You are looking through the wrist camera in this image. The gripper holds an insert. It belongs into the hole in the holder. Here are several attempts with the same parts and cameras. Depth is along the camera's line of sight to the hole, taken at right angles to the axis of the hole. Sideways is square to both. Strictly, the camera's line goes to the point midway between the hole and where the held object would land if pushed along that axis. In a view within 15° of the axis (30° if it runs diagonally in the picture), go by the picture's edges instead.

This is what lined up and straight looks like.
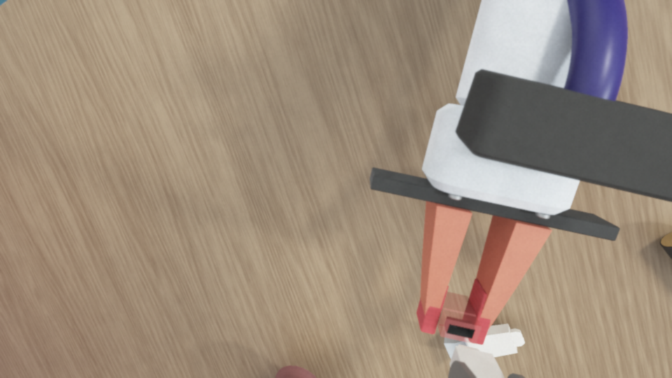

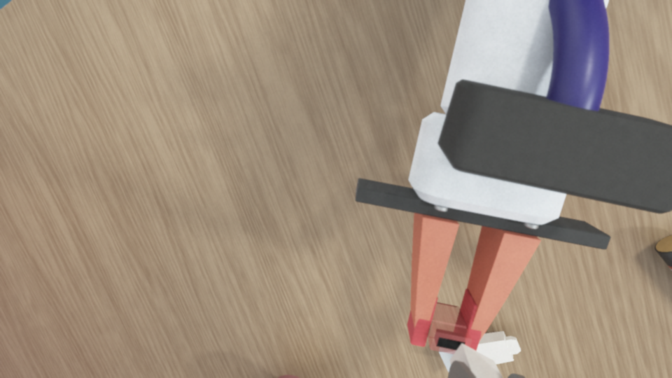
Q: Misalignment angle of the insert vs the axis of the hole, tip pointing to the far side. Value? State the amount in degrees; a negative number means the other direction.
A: 3
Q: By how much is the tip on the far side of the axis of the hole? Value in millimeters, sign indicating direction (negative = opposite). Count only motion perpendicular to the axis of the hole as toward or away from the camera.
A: 0
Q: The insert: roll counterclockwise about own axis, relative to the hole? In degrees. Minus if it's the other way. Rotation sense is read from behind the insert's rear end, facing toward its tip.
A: -18
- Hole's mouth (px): x=450, y=344
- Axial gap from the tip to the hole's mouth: 6 mm

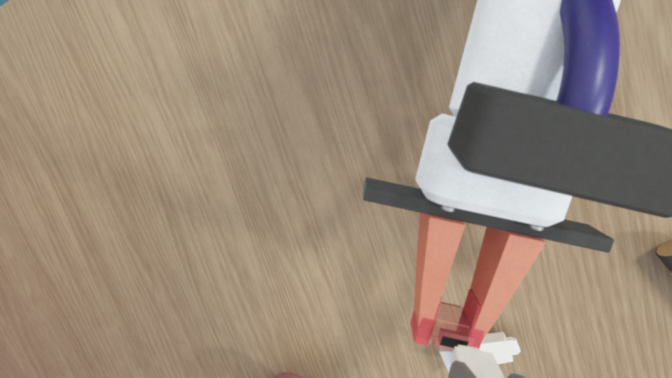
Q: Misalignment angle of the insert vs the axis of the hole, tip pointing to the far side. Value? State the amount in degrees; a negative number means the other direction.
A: 0
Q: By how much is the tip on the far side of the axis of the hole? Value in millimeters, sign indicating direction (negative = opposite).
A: -3
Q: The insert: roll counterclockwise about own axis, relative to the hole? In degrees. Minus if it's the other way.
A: 3
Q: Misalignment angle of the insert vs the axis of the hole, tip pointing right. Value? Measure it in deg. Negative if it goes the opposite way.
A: 0
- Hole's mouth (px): x=454, y=343
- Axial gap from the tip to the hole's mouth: 8 mm

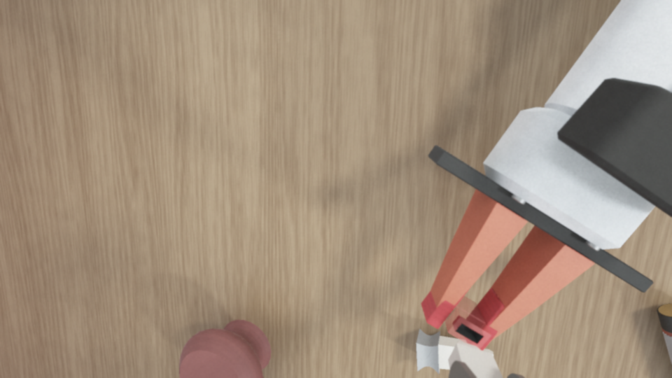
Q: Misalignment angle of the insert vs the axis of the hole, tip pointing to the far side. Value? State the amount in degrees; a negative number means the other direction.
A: -4
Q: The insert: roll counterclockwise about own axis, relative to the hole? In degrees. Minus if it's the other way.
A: 14
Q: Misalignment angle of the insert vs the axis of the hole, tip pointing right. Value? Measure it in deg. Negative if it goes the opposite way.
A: 2
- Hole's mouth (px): x=469, y=333
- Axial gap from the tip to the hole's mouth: 6 mm

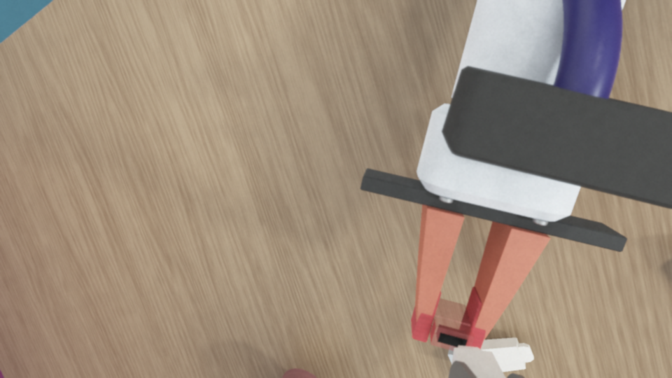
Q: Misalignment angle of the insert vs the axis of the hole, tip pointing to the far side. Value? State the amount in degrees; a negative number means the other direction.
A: -2
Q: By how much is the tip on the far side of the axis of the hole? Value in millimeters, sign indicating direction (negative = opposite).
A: 2
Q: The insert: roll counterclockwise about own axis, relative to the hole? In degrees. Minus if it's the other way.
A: 8
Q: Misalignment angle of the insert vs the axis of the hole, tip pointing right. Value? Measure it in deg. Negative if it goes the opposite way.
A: -5
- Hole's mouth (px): x=452, y=340
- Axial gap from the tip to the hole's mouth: 3 mm

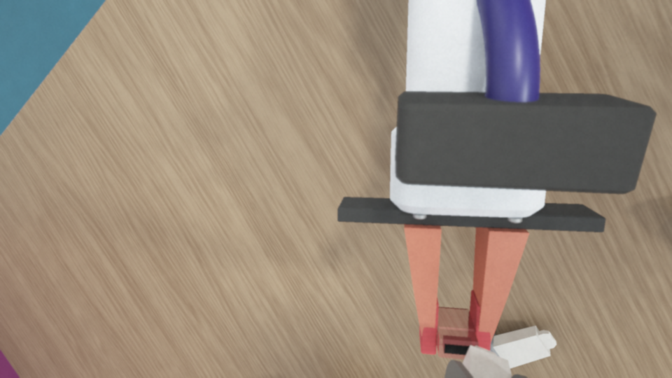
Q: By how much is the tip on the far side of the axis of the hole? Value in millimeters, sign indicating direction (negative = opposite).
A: 0
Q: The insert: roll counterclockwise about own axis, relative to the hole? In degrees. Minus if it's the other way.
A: -15
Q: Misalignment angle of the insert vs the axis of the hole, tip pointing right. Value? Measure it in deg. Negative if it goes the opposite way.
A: 8
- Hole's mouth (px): x=458, y=349
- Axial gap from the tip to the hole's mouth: 4 mm

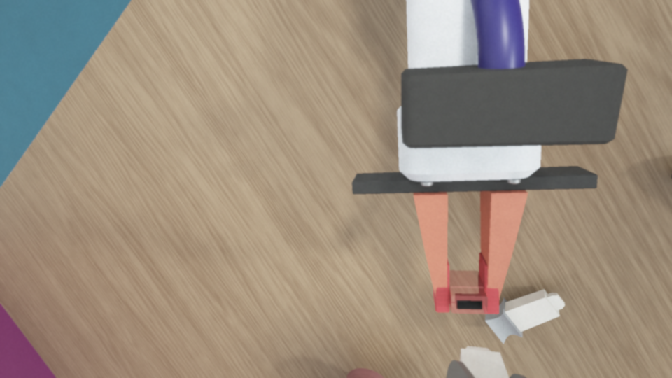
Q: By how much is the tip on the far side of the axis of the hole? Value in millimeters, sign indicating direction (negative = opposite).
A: 5
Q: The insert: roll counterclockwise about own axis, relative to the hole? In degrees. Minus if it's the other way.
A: -2
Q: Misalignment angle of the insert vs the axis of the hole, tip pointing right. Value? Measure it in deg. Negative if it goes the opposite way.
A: 2
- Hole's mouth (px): x=469, y=305
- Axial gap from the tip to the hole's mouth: 22 mm

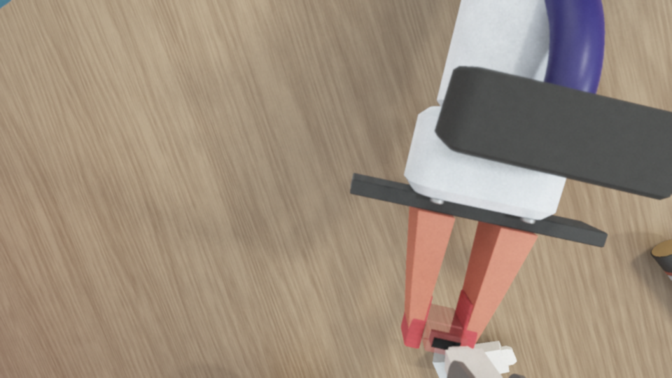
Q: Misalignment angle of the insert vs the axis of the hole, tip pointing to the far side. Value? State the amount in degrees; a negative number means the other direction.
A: -4
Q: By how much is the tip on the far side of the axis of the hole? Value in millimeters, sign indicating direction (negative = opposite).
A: 2
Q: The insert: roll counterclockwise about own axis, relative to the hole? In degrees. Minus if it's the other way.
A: 13
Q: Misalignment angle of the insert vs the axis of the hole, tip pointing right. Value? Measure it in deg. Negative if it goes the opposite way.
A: -5
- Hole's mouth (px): x=446, y=344
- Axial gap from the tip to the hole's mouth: 1 mm
